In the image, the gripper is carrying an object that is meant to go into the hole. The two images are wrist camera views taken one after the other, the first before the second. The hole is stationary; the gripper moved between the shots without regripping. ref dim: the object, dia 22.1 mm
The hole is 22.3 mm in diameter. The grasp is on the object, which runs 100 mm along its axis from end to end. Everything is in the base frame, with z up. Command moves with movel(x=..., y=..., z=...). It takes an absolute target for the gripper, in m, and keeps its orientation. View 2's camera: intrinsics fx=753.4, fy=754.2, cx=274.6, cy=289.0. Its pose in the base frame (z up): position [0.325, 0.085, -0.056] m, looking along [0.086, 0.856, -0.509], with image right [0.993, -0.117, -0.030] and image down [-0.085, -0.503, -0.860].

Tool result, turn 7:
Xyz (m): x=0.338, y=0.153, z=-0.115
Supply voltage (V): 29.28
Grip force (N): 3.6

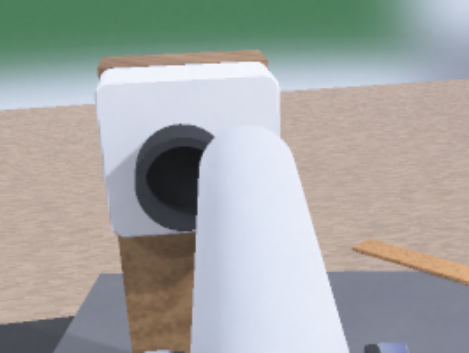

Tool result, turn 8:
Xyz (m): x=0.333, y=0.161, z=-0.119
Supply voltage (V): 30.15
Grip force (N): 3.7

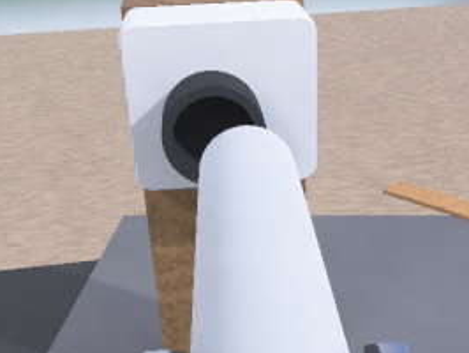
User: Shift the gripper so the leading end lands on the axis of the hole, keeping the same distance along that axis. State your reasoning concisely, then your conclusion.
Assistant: Now at x=0.333, y=0.161, z=-0.119
Move by x=-0.006, y=0.000, z=-0.002
x: 0.333 - 0.006 = 0.327
y: 0.161 + 0.000 = 0.161
z: -0.119 - 0.002 = -0.121
Final answer: movel(x=0.327, y=0.161, z=-0.121)
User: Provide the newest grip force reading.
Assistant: 3.7 N
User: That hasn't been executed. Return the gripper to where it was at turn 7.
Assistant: movel(x=0.338, y=0.153, z=-0.115)
